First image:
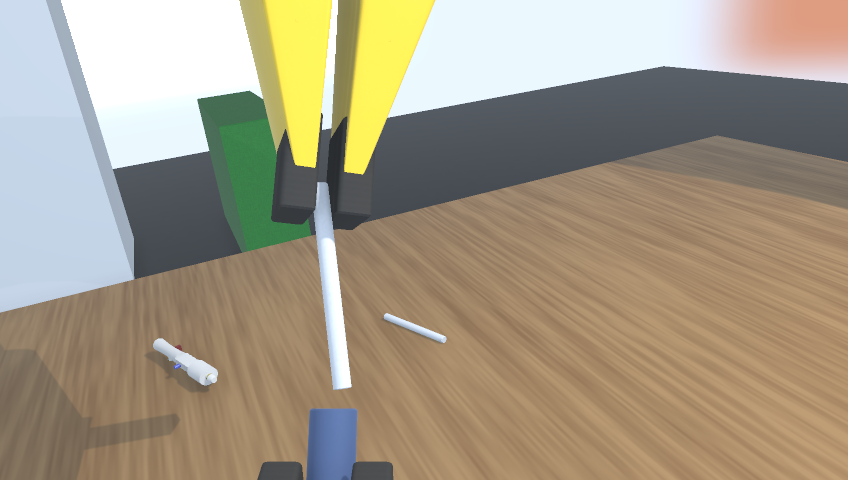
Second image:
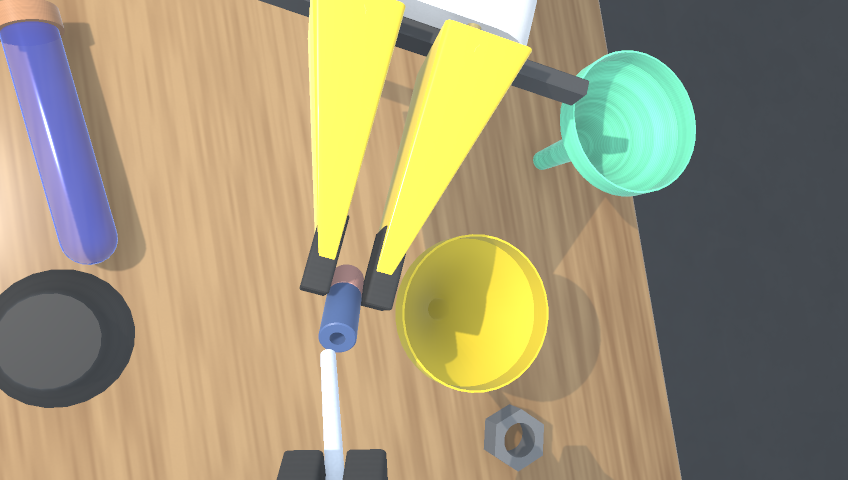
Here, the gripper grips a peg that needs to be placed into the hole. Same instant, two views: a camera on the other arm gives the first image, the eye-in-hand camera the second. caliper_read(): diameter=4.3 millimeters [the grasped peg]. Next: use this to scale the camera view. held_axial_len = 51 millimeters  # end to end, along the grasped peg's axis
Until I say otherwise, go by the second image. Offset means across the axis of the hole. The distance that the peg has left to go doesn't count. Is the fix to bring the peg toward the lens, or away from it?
Toward the lens, 2 mm.
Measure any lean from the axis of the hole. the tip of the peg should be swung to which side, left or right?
right
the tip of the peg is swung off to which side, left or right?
left
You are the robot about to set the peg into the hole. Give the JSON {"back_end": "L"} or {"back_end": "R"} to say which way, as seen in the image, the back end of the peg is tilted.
{"back_end": "R"}
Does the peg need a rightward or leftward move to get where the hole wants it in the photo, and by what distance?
Rightward, 2 mm
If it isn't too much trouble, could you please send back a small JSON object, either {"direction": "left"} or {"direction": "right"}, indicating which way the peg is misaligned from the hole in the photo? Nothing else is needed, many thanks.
{"direction": "left"}
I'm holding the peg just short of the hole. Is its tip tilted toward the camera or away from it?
Away from the camera.
